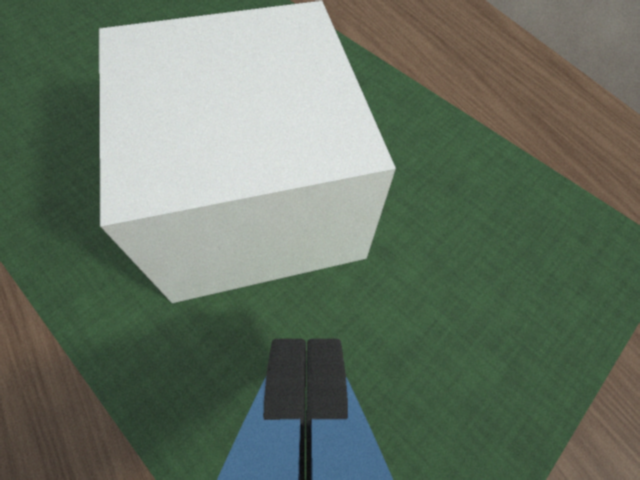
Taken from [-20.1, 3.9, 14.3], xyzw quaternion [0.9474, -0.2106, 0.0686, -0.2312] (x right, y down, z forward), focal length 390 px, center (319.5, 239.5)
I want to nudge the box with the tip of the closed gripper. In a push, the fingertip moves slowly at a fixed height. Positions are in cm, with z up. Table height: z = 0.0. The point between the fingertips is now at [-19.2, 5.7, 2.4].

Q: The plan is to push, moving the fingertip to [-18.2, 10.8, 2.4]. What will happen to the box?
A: It slides along with almost no turn.

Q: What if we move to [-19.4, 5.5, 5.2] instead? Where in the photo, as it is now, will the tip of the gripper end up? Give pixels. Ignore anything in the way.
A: [303, 355]
